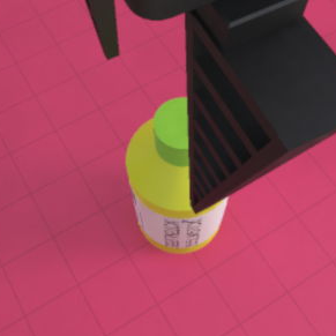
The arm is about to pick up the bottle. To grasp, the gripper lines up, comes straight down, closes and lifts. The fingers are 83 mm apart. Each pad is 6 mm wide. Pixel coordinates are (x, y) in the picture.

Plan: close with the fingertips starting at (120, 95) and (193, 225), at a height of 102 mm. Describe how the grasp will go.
It slips out as the fingers close.
